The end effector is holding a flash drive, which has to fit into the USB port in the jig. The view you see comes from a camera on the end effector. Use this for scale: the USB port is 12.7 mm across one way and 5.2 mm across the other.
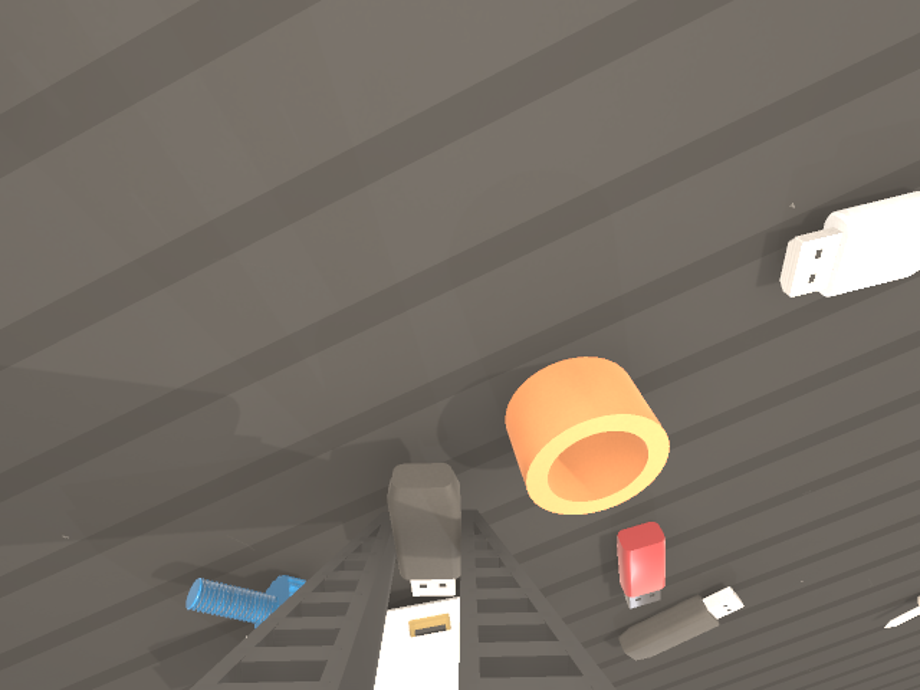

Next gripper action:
Twist the flash drive 9.6° counterclockwise, as seen from its tail end. Move the flash drive 2.6 mm left. Then push it straight in.
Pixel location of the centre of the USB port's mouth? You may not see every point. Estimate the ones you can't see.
(429, 625)
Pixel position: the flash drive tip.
(434, 588)
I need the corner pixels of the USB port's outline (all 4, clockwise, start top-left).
(408, 620), (448, 612), (451, 629), (409, 637)
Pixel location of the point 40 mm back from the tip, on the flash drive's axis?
(424, 501)
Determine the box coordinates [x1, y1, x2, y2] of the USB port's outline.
[408, 612, 451, 637]
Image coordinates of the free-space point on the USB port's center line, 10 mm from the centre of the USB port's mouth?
(427, 608)
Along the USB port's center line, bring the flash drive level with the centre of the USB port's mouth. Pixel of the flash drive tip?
(438, 623)
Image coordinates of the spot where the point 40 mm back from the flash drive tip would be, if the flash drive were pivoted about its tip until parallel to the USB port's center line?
(424, 501)
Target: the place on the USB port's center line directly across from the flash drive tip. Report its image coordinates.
(425, 590)
